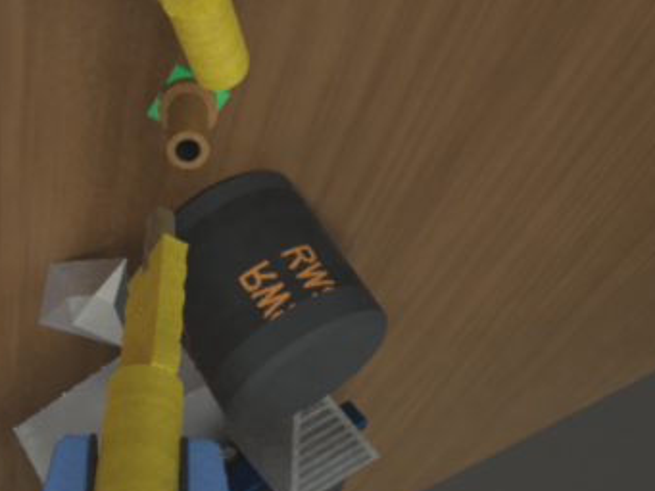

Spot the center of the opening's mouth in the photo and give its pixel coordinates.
(188, 150)
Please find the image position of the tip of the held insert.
(162, 213)
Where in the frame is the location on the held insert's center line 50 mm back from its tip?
(139, 449)
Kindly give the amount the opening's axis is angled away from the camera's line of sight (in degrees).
33 deg
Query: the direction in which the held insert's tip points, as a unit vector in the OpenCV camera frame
[0.05, -0.79, 0.61]
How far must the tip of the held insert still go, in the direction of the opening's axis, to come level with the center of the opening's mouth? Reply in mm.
26.4 mm
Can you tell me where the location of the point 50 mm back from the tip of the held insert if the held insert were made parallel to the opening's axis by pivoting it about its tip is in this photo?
(155, 441)
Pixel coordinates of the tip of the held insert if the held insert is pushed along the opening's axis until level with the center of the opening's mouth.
(164, 126)
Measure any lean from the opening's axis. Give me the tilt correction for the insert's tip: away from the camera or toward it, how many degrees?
Away from the camera, 2°
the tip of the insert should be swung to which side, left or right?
left
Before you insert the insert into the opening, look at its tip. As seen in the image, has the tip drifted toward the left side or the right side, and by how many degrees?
The right side, 2 degrees
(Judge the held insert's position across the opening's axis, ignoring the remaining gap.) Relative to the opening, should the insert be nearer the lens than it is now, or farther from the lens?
Farther
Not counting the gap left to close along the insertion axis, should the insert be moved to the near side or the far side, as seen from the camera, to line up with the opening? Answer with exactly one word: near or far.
far
